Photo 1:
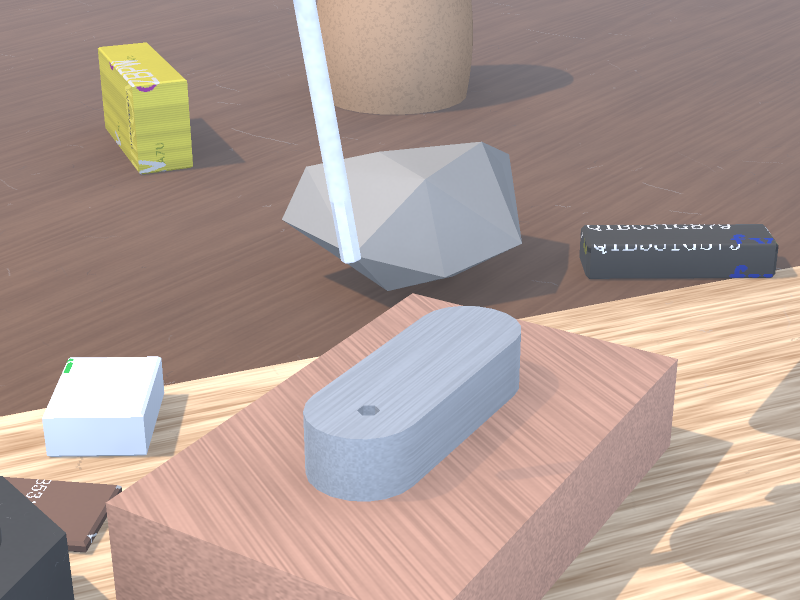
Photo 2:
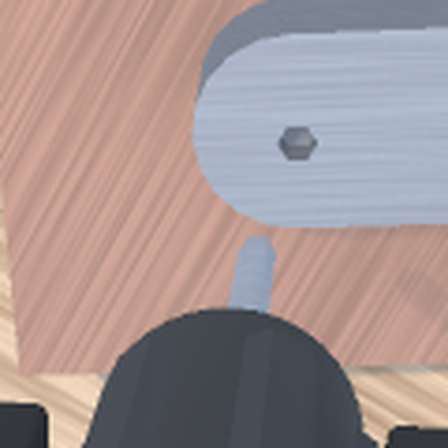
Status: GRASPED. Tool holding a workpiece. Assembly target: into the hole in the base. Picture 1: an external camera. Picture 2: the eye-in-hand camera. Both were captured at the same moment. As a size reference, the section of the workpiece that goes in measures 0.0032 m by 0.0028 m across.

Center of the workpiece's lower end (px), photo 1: (351, 260)
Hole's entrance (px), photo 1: (368, 410)
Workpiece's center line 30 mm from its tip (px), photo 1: (317, 70)
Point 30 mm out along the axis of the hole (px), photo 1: (366, 242)
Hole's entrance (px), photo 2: (297, 143)
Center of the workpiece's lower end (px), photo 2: (257, 252)
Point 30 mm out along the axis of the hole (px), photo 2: (291, 270)
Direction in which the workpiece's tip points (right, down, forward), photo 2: [0.06, -0.22, 0.97]
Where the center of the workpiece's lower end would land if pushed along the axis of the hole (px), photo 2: (266, 135)
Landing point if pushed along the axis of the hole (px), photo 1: (354, 416)

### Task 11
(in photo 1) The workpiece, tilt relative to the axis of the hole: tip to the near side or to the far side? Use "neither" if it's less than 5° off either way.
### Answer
Near side

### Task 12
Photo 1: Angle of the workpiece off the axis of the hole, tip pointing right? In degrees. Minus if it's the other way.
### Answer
9

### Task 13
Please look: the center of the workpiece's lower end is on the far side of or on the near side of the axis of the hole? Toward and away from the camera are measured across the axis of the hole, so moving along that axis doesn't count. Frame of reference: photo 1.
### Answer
Near side

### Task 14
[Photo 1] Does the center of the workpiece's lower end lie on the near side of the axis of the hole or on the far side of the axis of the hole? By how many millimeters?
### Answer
Near side, 2.0 mm

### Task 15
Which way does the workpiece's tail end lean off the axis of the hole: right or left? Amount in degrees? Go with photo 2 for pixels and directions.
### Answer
Left, 1°

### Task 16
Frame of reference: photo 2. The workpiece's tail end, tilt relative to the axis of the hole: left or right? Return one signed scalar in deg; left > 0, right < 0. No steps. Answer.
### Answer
1
